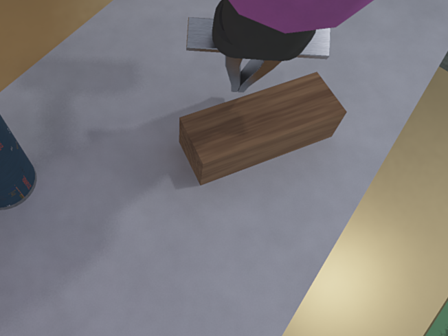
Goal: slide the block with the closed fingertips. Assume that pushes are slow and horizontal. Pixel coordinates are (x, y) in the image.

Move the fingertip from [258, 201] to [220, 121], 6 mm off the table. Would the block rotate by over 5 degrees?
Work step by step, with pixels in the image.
In the image, it goes mostly up.
The center of mass is at [259, 127]. Projected to the push's height, it's at [257, 136].
The push's line passes left of the center of mass.
Pushing up, left of the center of mass, turns it clockwise.
Answer: Yes.
